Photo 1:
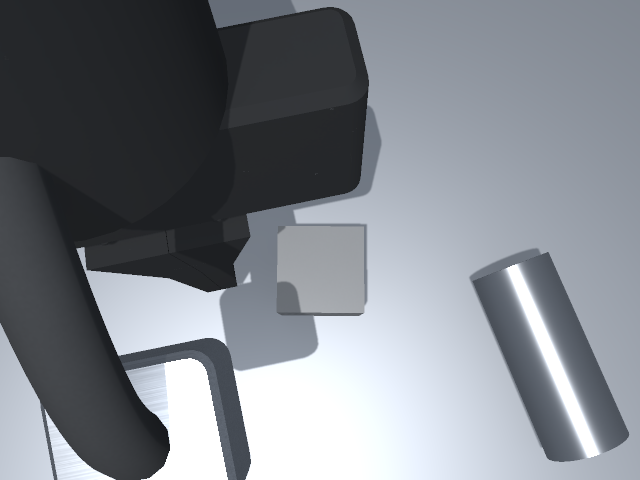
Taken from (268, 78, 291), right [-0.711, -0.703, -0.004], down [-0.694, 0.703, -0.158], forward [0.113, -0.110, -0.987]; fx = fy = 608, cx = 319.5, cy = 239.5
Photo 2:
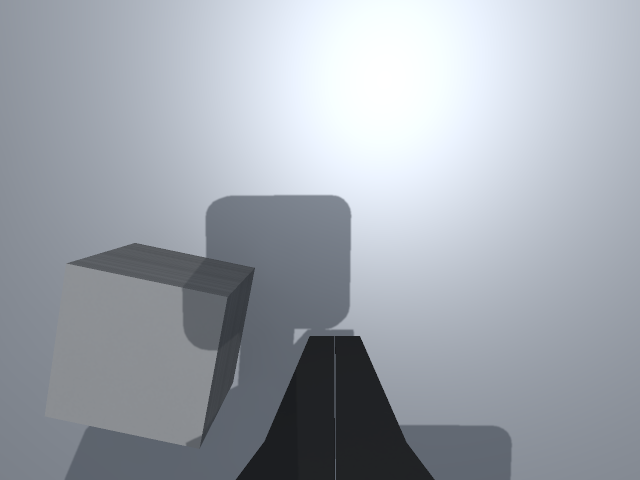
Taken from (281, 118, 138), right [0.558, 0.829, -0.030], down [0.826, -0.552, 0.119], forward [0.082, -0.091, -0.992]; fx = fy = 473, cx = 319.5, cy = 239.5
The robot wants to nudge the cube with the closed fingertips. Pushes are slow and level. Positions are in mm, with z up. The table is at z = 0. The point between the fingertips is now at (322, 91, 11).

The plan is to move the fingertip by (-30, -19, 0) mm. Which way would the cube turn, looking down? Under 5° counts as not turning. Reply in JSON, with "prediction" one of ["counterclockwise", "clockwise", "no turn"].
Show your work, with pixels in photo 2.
The push goes from (334, 357) to (217, 308).
In photo 2, it goes mostly left.
The center of mass is at (163, 332). Projected to the push's height, it's at (173, 323).
The push's line passes above the center of mass.
Pushing left, above the center of mass, turns it counterclockwise.
Answer: {"prediction": "counterclockwise"}
